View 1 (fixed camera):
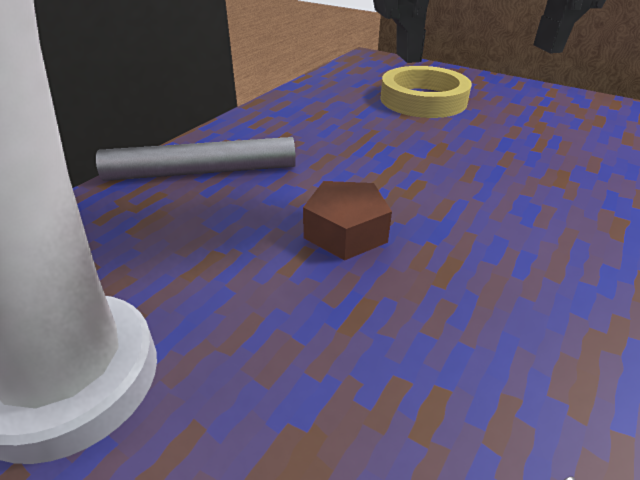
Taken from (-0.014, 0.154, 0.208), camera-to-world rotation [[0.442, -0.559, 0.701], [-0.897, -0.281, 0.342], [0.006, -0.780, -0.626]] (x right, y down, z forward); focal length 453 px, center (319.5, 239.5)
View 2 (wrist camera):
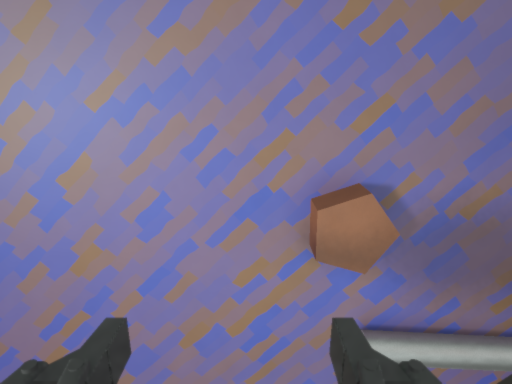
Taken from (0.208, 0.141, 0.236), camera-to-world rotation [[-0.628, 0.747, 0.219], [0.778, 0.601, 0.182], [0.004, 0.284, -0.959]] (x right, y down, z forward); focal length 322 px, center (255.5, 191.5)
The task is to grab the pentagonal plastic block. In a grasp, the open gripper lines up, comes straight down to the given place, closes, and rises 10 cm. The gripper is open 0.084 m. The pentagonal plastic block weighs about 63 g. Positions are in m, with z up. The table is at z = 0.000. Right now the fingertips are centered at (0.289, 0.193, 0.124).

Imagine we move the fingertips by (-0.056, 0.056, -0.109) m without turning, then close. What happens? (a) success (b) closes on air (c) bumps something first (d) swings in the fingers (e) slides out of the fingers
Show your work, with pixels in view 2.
Open fingertips: (290, 219) and (404, 219)
Their height above the table: 0.015 m
Way in: clear.
The fingers overlap it by 0.013 m from their tips.
Width at the pads: 0.059 m
Once gripped, the pads press on it head-on.
Weight: about 63 g
Center of mass: (348, 228), 0.007 m horizontally from the middle of where it's gripped
The pads can hold that.
Answer: a

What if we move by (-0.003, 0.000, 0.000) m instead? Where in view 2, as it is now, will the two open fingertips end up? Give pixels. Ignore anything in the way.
(132, 331) and (335, 331)

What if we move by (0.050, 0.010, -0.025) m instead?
(112, 372) and (271, 372)

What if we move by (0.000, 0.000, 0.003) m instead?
(126, 340) and (332, 340)

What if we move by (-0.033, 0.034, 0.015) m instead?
(240, 355) and (468, 355)

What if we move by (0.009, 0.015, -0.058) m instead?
(178, 289) and (317, 289)

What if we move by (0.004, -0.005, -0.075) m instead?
(164, 252) and (294, 252)
